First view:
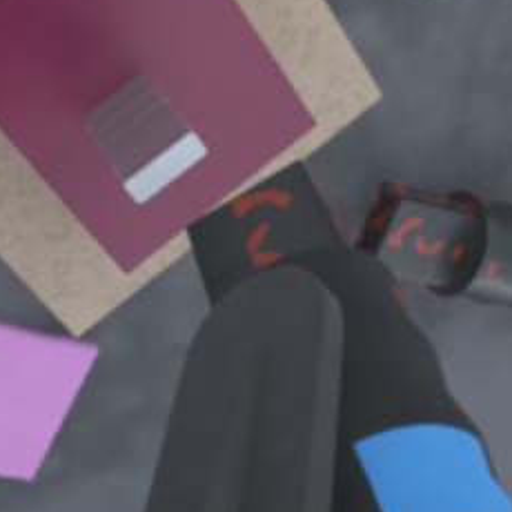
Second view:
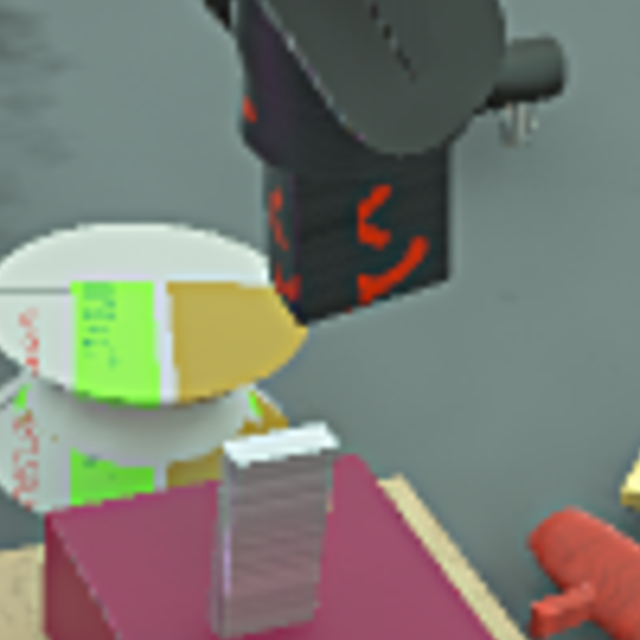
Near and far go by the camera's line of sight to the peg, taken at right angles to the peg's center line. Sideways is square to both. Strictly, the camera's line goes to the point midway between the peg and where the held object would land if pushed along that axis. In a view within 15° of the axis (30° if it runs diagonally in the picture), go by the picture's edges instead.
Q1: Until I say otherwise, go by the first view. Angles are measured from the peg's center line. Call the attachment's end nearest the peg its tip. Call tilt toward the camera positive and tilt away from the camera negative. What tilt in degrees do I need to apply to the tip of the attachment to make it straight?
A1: -4°
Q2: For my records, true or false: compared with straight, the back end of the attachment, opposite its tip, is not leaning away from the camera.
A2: False
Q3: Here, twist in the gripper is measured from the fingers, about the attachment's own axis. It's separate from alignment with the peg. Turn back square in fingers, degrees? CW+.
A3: -8°
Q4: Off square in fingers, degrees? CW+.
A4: +8°
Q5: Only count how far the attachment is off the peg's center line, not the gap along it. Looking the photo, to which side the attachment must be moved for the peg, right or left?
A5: Left
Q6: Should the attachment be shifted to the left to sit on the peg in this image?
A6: Yes
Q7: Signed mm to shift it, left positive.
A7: 6.1 mm
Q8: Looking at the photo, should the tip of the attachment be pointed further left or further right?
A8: It should be pointed further left.
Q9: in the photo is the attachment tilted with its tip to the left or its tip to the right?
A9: right
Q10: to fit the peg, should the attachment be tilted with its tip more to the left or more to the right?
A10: left
